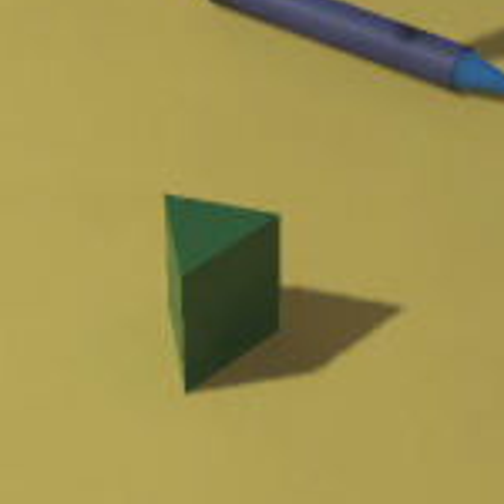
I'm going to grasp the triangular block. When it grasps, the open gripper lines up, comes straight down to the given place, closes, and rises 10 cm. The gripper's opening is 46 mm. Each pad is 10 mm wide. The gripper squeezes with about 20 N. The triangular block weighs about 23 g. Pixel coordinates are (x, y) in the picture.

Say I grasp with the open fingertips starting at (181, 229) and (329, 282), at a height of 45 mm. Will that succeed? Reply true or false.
false
